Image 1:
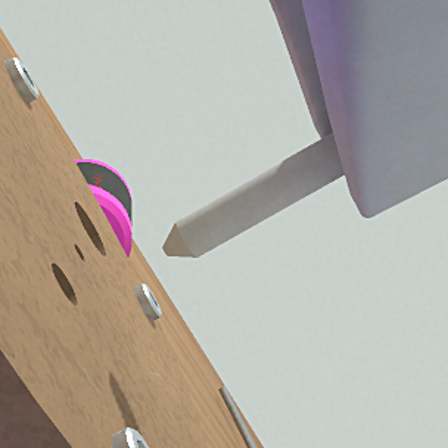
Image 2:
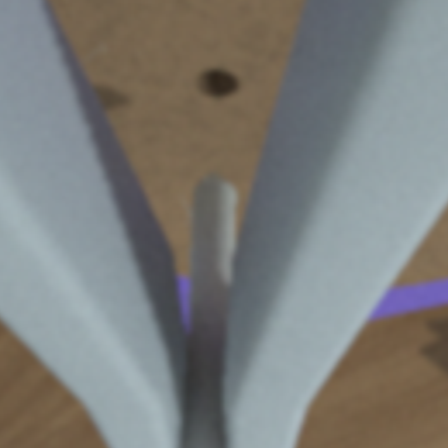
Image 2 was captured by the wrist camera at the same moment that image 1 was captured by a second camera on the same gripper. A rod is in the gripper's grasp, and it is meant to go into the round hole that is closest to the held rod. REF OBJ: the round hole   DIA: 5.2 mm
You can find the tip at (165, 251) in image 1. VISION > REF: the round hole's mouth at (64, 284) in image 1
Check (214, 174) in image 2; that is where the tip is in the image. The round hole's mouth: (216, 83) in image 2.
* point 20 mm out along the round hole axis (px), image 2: (208, 220)
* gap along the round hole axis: 11.0 mm
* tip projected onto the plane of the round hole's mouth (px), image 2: (218, 103)
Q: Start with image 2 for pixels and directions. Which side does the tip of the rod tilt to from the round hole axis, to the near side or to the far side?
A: far side
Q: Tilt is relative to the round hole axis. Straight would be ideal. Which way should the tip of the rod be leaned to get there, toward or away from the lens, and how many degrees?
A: Toward the lens, 5°
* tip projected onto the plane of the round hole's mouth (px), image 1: (77, 293)
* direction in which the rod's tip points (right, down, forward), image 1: [-0.87, 0.49, 0.03]
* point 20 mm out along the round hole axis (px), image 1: (229, 205)
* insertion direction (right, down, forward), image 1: [-0.90, 0.44, -0.06]
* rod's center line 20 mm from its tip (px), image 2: (210, 316)
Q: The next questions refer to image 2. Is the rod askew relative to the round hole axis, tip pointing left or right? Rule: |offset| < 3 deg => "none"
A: none
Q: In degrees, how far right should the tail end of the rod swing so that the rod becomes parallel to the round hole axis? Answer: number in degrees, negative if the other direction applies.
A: -1
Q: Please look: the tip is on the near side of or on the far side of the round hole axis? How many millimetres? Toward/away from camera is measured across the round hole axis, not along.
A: far side, 3.8 mm
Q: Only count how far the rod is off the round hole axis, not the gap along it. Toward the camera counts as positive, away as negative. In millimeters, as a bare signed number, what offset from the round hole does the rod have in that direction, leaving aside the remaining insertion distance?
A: -3.8
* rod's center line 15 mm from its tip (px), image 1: (278, 187)
